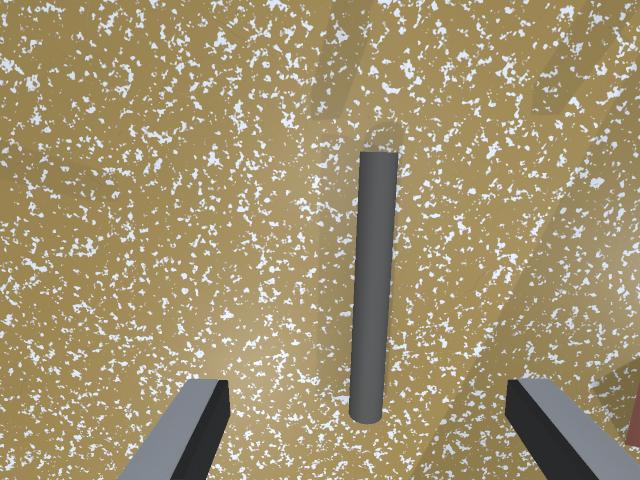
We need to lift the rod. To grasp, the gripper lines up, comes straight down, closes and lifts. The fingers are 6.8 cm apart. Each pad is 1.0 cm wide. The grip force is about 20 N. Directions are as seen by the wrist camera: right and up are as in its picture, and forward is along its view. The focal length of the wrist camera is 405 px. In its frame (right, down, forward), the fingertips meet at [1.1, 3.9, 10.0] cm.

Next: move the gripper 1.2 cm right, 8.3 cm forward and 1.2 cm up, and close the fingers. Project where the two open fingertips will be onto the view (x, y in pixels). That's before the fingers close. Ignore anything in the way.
[296, 299] and [447, 297]

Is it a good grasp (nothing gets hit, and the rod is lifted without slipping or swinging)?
No

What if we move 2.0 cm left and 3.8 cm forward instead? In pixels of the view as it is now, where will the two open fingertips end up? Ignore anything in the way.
[196, 354] and [395, 353]

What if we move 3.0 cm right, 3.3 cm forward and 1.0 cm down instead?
[341, 389] and [550, 388]

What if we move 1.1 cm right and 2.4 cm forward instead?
[281, 366] and [503, 366]

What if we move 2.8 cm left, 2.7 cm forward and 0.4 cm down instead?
[162, 374] and [376, 374]
